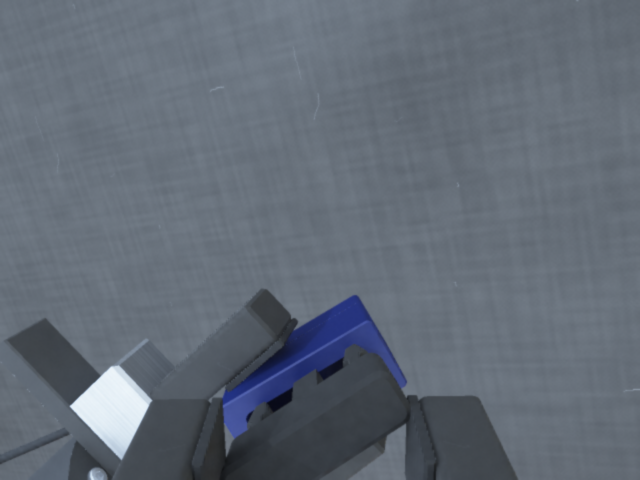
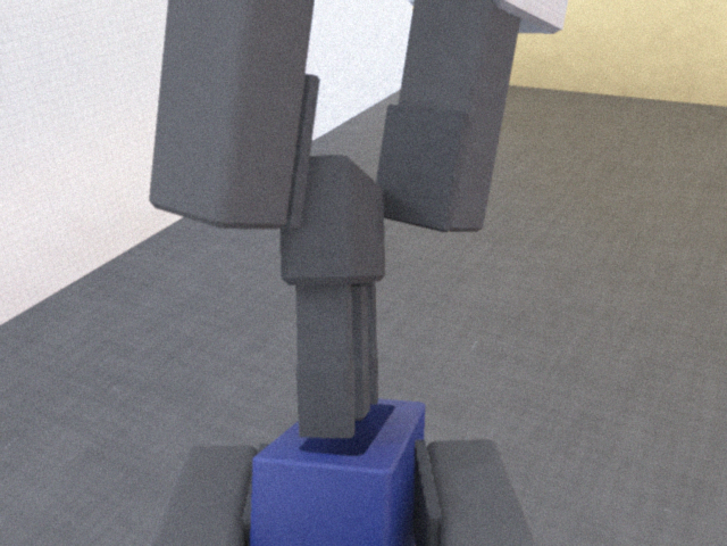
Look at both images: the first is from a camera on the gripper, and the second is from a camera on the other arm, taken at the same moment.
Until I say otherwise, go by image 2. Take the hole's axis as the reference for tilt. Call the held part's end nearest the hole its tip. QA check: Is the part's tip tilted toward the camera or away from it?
The tip is tilted 2° toward the camera.
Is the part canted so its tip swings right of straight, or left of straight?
Right
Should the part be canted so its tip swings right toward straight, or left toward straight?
Left
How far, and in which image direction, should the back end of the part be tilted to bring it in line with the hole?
3° to the right
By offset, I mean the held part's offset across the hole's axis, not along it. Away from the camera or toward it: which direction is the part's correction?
Toward the camera.
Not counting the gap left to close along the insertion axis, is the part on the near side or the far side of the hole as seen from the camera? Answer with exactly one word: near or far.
far
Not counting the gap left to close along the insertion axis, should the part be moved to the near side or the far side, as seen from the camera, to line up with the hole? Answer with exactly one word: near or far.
near
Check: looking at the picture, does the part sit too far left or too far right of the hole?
Too far left
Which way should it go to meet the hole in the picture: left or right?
Right
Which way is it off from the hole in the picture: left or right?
Left
